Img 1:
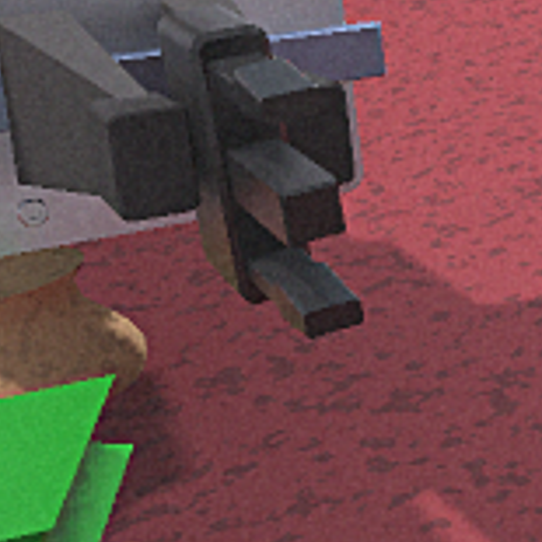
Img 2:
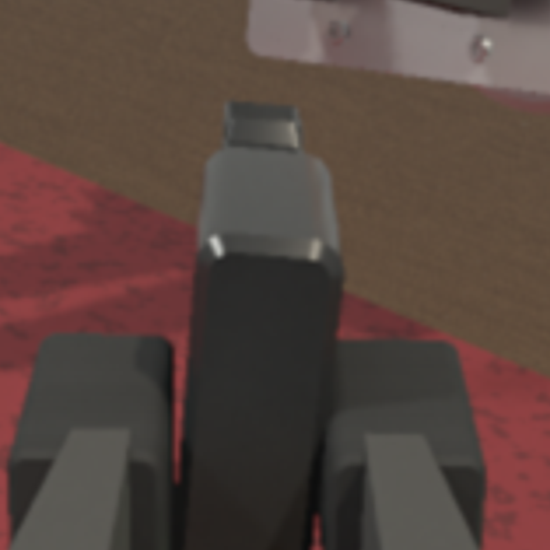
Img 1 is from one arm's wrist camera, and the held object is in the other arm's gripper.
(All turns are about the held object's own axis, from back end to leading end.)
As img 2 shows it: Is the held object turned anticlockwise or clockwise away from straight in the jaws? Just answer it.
Clockwise
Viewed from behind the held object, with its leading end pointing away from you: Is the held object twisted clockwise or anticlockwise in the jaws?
Clockwise
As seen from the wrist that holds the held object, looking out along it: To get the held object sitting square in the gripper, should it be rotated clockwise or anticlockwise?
Anticlockwise
